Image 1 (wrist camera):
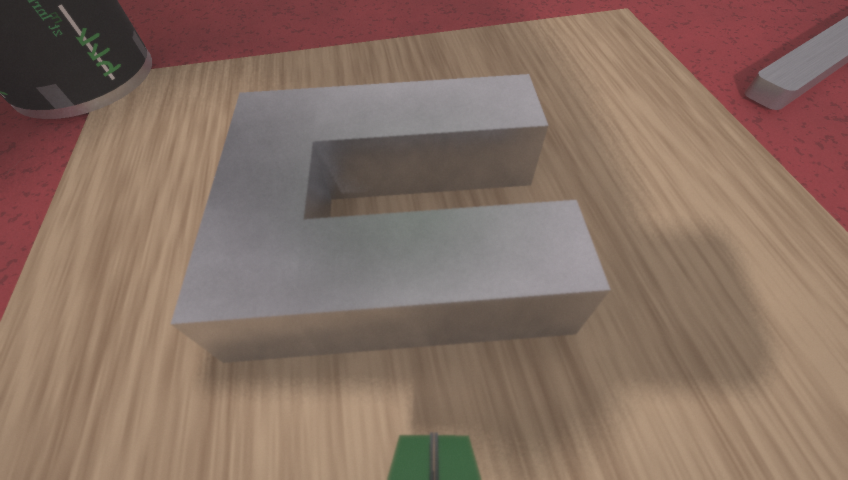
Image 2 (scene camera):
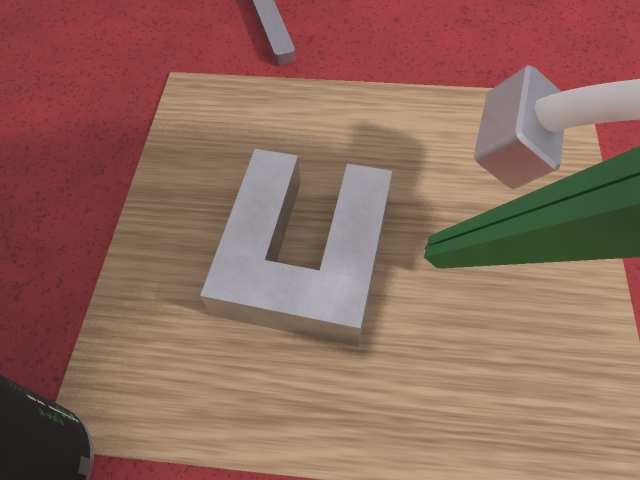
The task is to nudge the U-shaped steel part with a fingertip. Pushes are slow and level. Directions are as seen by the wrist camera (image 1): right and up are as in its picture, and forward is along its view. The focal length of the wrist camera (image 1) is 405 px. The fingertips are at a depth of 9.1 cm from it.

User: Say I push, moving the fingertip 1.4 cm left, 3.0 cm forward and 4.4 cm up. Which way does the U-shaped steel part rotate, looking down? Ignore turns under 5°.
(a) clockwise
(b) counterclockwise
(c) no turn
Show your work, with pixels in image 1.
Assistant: The push goes from (434, 456) to (386, 256).
In image 1, it goes mostly up.
The center of mass is at (377, 203). Projected to the push's height, it's at (376, 199).
The push's line passes through the center of mass.
Pushing up, through the center of mass, slides it with almost no turn.
Answer: c

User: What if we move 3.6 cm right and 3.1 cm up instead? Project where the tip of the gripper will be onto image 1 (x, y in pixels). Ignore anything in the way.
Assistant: (594, 320)

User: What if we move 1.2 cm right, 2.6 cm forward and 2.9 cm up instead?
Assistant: (474, 309)
